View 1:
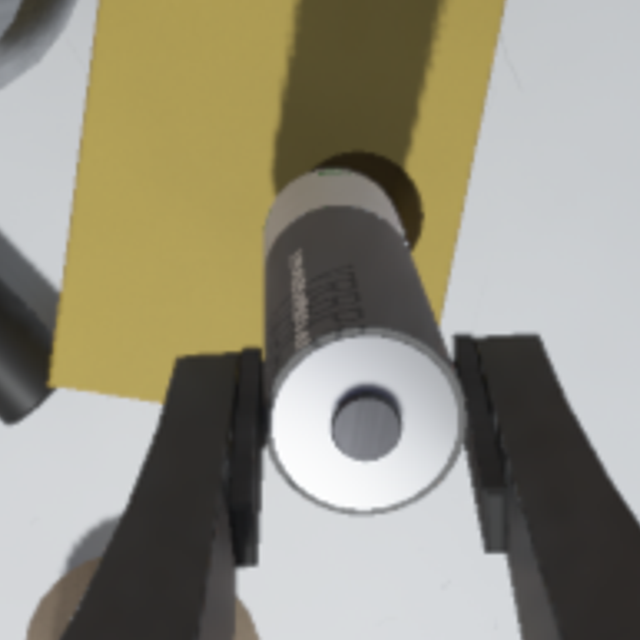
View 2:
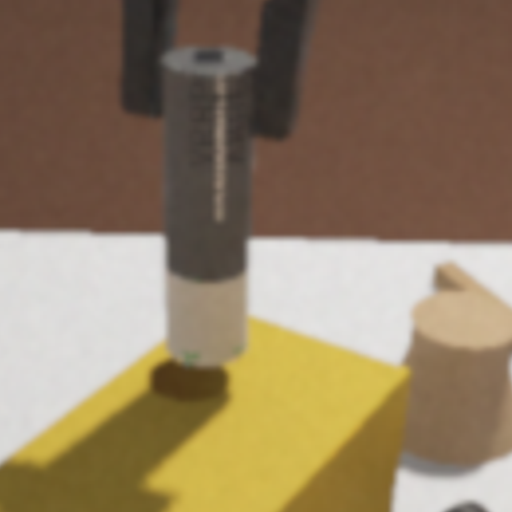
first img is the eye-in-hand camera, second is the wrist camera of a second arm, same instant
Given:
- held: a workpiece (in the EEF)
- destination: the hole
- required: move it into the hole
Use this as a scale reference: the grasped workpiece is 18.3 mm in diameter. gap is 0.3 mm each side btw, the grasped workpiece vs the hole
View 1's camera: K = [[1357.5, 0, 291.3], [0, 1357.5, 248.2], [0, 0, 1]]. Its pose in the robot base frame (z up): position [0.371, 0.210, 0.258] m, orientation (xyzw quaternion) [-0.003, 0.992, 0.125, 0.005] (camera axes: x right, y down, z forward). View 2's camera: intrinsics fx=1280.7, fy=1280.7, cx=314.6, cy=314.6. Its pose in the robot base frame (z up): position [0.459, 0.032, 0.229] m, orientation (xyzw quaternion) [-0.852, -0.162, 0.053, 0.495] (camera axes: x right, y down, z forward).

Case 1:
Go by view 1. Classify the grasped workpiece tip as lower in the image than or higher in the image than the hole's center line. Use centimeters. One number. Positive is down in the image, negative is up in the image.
0.04
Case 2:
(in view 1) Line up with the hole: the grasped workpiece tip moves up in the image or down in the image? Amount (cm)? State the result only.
0.04 cm up
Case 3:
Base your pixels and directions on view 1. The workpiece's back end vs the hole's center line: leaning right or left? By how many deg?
2° right
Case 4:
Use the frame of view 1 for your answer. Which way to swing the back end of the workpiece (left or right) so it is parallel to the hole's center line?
Left
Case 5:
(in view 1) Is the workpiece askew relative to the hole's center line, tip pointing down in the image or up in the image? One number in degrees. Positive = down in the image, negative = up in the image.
-1
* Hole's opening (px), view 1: (357, 216)
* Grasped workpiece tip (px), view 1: (331, 235)
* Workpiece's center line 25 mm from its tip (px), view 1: (341, 290)
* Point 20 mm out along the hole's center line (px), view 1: (362, 252)
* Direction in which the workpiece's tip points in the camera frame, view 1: [-0.02, -0.27, 0.96]
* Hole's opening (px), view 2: (189, 378)
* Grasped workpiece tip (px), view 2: (206, 346)
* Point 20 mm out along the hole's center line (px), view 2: (190, 300)
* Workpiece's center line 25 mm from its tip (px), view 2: (207, 243)
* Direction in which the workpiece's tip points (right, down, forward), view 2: [-0.05, 0.88, 0.48]
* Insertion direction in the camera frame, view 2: [-0.07, 0.86, 0.50]
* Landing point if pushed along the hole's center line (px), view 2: (205, 381)
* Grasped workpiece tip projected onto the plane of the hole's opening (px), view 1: (330, 219)
